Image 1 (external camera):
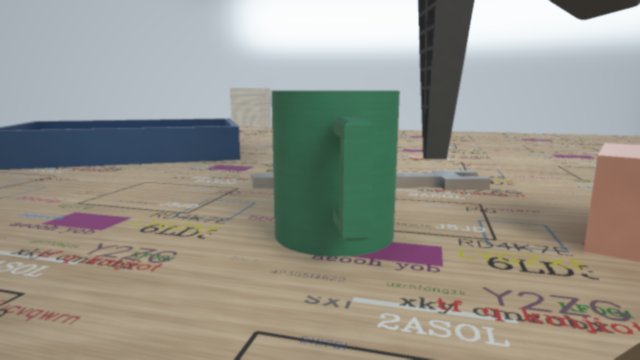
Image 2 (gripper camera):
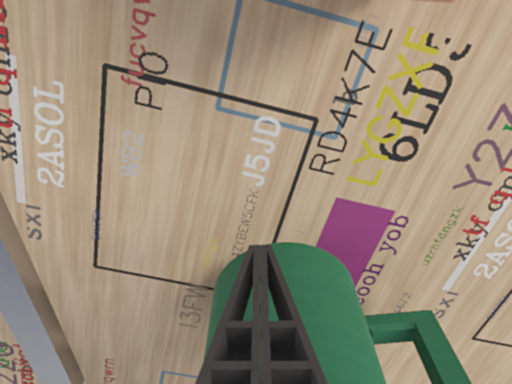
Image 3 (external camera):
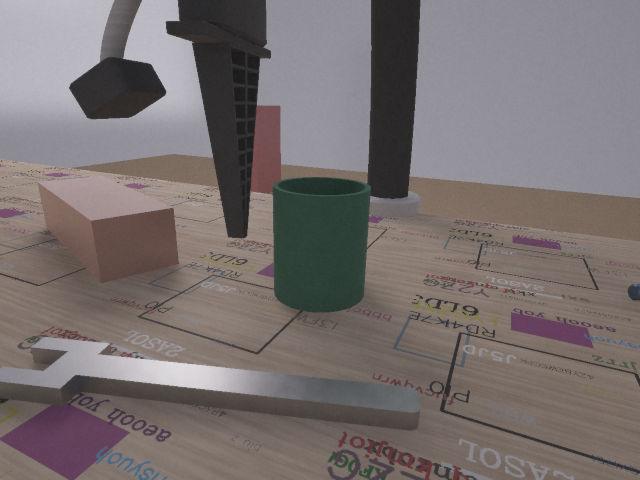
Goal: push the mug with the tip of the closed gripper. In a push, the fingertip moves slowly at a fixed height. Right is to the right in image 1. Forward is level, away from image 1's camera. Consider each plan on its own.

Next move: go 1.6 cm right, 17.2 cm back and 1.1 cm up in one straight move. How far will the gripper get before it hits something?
All the way

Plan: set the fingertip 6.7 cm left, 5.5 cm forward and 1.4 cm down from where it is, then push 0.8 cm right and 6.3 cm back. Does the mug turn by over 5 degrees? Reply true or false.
false

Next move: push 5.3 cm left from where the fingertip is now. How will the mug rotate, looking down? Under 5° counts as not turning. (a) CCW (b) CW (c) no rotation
a
